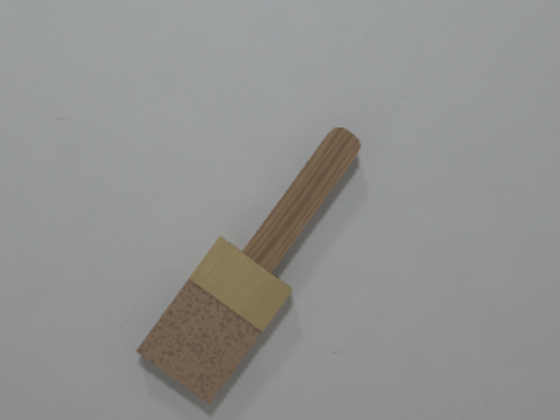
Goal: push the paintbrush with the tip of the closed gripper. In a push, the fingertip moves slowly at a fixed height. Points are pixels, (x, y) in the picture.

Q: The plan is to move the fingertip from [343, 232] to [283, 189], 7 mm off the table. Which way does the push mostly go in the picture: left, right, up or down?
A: left

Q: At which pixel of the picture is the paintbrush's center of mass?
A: [247, 274]

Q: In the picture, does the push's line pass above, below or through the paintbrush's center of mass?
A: Above it

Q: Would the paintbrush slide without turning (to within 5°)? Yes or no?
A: No
